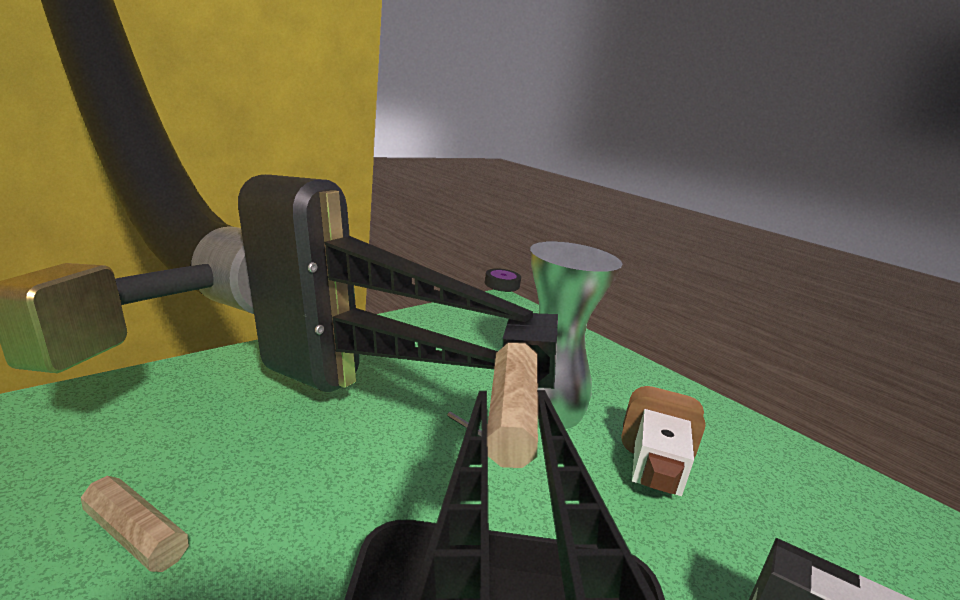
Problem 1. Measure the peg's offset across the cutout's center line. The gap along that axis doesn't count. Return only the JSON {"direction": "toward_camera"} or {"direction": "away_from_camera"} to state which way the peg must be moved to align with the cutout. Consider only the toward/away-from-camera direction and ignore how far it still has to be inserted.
{"direction": "away_from_camera"}
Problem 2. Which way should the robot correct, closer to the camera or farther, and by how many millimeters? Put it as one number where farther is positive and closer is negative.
+1 mm
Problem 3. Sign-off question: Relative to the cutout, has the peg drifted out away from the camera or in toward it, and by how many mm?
In toward the camera, 1 mm
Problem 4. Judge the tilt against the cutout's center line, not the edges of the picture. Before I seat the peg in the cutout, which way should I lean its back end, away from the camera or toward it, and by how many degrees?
Toward the camera, by 5 degrees.
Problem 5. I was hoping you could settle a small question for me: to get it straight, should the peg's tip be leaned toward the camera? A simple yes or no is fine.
No
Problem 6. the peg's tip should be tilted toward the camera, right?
no
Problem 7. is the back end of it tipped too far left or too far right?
right
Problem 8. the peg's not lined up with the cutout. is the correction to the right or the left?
to the right
